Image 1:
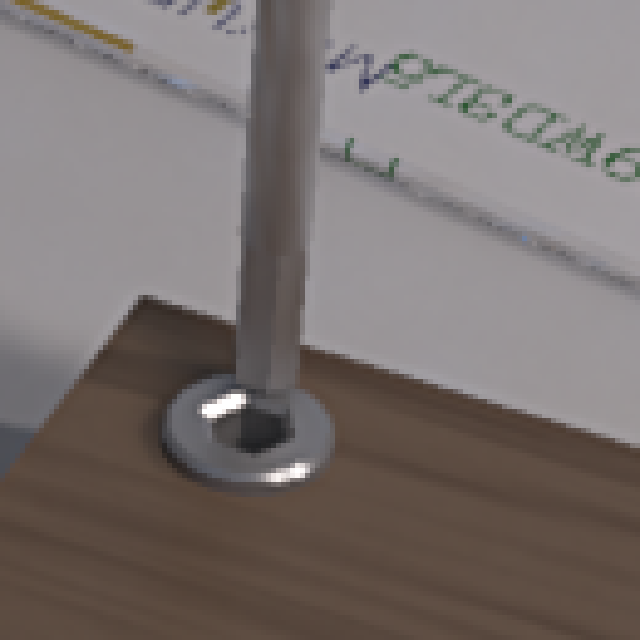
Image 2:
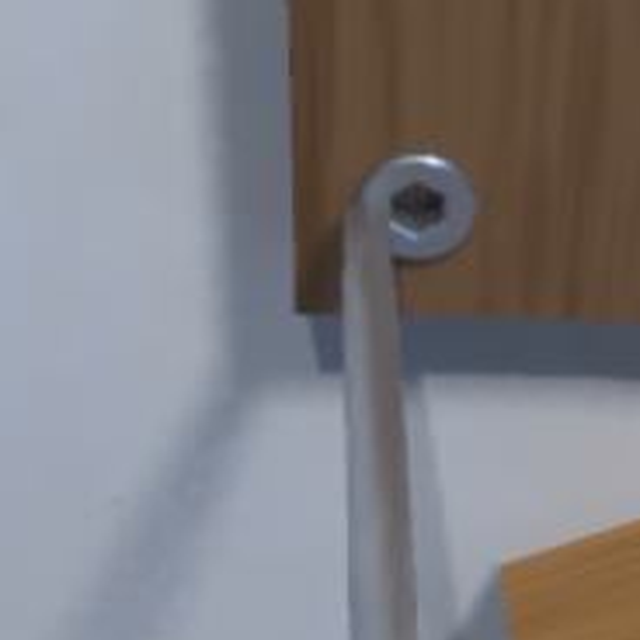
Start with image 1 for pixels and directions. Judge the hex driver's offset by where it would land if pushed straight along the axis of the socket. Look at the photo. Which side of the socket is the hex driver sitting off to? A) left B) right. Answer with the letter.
B
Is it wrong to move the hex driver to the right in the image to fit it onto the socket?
Yes
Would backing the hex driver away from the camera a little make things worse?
Yes
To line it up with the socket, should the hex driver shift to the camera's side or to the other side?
the camera's side
